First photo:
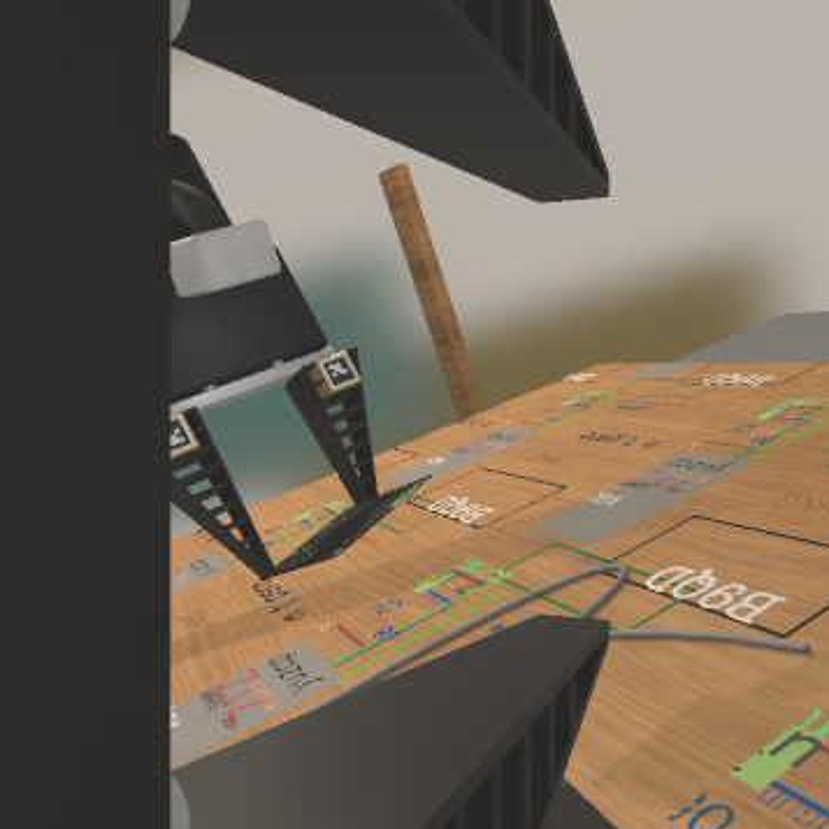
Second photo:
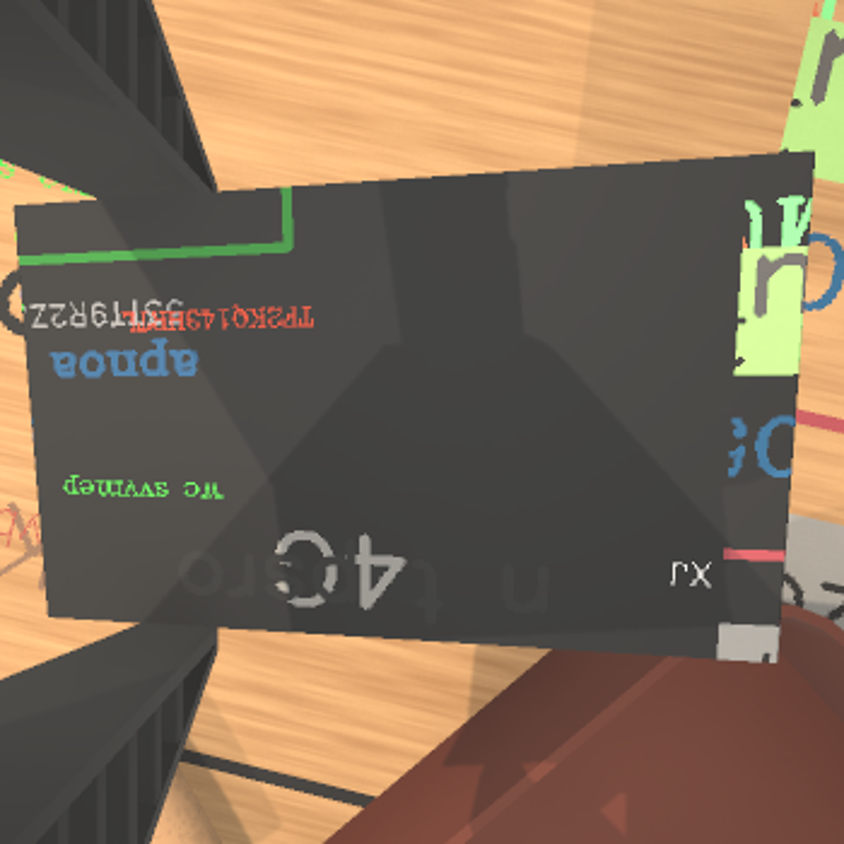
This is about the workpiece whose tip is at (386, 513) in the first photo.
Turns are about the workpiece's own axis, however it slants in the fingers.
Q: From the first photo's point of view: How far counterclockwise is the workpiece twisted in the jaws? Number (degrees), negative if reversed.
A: 11
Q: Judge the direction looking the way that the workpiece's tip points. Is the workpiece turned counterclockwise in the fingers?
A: No
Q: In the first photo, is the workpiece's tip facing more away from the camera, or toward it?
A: Toward
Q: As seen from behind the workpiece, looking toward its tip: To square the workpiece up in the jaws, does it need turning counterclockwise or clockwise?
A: Counterclockwise
